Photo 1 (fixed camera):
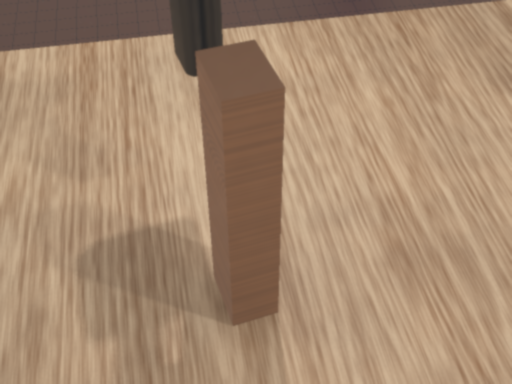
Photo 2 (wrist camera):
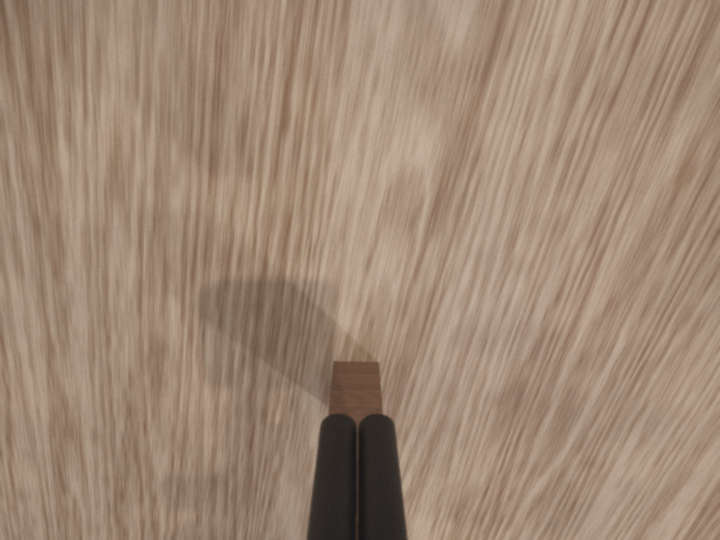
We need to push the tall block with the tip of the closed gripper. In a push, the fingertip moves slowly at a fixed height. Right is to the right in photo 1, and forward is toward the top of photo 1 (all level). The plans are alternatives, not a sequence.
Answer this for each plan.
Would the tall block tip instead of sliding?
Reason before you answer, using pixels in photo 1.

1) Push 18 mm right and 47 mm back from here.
Center of mass: (242, 200)
Path: (199, 61) to (244, 142)
The push is 85 mm up, and the edge of the base is 13 mm past the center of mass.
Tipping takes table friction over about 0.2, and most tables have more.
Answer: Yes

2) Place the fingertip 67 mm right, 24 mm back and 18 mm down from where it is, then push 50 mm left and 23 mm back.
Center of mass: (242, 200)
Path: (377, 138) to (242, 181)
The push is 67 mm up, and the edge of the base is 10 mm past the center of mass.
Tipping takes table friction over about 0.1, and most tables have more.
Answer: Yes
